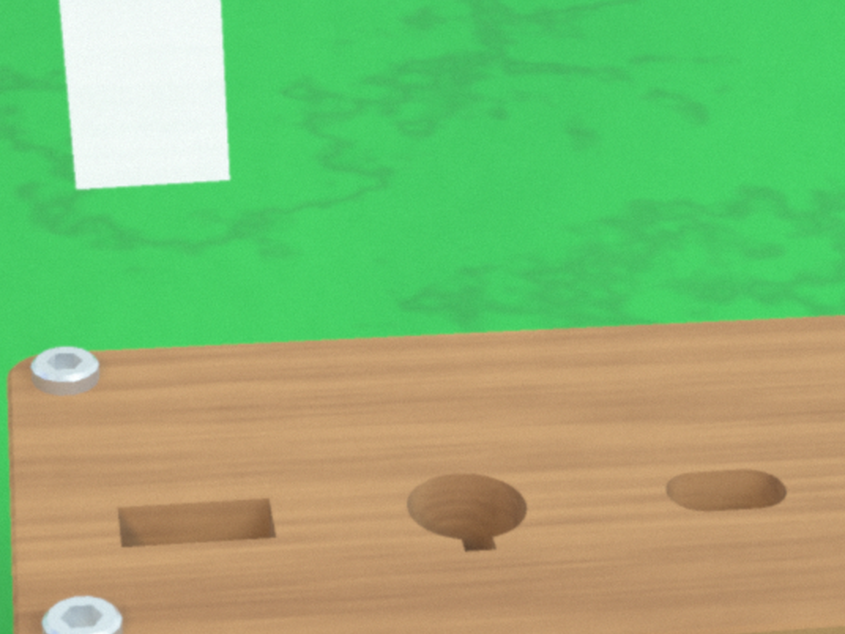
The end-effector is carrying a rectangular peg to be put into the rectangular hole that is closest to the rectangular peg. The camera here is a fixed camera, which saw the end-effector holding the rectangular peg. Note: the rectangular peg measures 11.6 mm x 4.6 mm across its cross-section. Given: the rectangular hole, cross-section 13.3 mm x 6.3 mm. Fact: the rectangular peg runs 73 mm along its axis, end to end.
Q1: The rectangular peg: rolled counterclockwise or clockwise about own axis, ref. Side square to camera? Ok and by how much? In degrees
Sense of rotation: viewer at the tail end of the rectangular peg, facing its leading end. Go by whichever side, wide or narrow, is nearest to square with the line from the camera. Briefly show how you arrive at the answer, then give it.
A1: Across its leading end, its midline runs from (75, 176) to (226, 167)
Square to the camera, that would run from (75, 175) to (226, 168)
So it's rolled about 2° counterclockwise
Answer: 2° counterclockwise
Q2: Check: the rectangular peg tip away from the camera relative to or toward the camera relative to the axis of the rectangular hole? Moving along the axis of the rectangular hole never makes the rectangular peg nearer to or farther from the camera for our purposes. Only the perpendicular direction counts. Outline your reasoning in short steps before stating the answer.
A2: Leading end at (151, 171), rectangular hole at (196, 522)
Gap along the axis ≈ 34.4 mm
Pushed straight in, it lands at (165, 538)
Its miss has a component of 15.1 px toward the camera
Scale that way ≈ 6.45 px/mm
Offset = 15.1 / 6.45 = 2.3 mm
Answer: toward
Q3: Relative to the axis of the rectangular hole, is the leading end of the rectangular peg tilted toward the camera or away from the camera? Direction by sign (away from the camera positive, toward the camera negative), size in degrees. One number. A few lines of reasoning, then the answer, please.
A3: If it were straight, the rectangular peg would be seen about 65° from end-on
It's seen about 66° from end-on
Its tail end leans 66 - 65 = 1° away from the camera, so its leading end points toward the camera
Answer: -1
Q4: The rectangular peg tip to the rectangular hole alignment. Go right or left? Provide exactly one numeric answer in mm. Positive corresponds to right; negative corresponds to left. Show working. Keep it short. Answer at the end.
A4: Leading end at (151, 171), rectangular hole at (196, 522)
Gap along the axis ≈ 34.4 mm
Pushed straight in, it lands at (165, 538)
Its miss has a component of 31.7 px left
Scale that way ≈ 11.68 px/mm
Offset = 31.7 / 11.68 = 2.7 mm
Answer: +2.7
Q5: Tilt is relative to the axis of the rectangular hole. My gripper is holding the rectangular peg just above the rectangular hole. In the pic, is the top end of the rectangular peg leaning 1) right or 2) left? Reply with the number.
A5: 2
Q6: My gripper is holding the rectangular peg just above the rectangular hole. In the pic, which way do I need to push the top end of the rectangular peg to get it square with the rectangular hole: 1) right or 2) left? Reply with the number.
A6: 1
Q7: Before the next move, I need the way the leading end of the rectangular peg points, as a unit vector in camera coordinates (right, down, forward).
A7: [-0.02, 0.83, 0.55]
